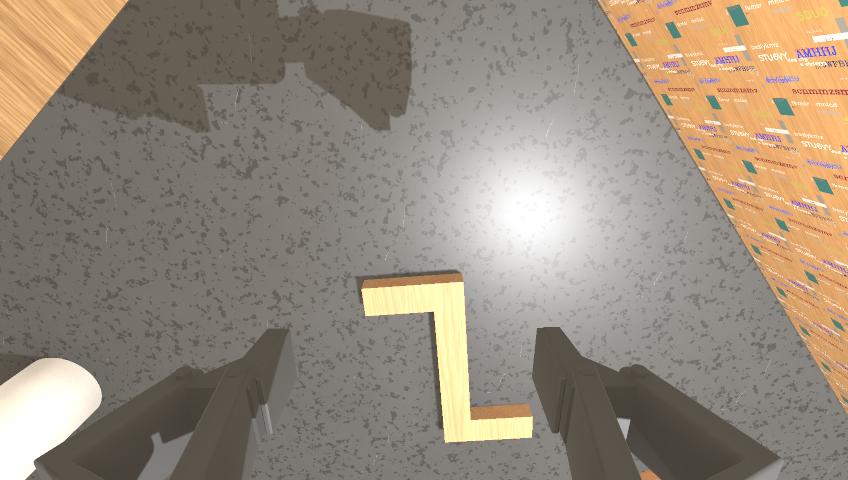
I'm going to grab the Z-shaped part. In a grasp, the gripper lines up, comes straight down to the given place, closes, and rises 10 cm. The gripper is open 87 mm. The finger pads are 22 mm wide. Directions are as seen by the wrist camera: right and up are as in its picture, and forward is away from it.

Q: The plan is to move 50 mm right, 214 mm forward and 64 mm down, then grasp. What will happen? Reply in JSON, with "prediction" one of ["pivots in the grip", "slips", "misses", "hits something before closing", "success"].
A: {"prediction": "success"}

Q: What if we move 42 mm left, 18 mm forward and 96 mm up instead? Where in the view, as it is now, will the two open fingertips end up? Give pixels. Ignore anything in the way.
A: (206, 107) and (418, 104)

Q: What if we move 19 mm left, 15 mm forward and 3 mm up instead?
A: (259, 336) and (475, 335)

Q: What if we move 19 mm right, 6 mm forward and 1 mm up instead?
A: (348, 346) and (579, 345)

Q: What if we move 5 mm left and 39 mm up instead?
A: (280, 246) and (520, 244)
